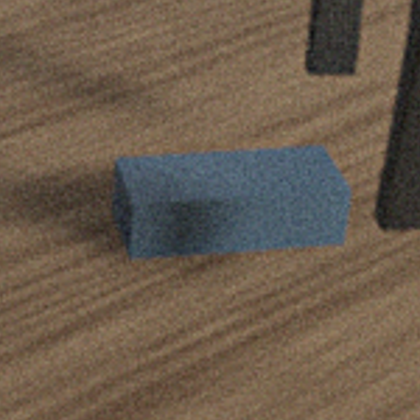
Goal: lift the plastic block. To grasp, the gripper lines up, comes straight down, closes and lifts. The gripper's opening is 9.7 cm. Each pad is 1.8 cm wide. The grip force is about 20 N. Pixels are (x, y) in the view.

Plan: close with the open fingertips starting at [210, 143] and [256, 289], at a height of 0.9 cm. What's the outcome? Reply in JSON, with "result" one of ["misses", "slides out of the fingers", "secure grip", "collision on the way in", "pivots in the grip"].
{"result": "secure grip"}
